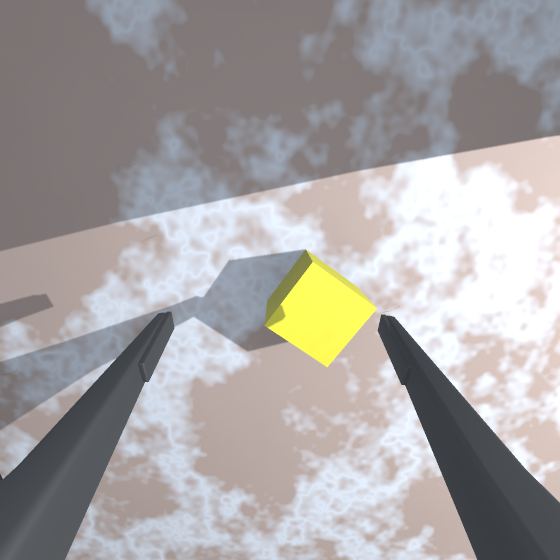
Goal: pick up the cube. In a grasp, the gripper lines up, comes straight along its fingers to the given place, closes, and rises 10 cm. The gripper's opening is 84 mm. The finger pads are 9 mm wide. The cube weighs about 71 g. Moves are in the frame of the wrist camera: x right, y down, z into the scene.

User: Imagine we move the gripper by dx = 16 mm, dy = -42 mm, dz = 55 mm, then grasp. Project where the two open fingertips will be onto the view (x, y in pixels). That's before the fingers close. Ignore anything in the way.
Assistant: [233, 235] and [376, 237]

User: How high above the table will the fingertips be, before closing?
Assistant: 15 mm

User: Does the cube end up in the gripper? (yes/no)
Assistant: no

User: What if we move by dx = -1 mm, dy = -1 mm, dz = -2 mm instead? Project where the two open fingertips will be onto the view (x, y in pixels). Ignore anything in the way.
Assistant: [169, 318] and [378, 321]

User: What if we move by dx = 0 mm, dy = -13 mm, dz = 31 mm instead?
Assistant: [194, 287] and [359, 289]

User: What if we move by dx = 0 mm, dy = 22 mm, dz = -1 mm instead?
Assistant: [172, 374] and [380, 376]

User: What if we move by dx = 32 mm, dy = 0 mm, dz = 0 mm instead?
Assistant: [252, 319] and [457, 322]

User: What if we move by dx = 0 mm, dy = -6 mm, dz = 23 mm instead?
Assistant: [190, 300] and [363, 303]

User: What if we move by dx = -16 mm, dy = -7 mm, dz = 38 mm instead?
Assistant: [167, 297] and [325, 299]

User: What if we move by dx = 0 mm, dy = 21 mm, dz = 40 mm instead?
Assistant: [199, 348] and [355, 350]
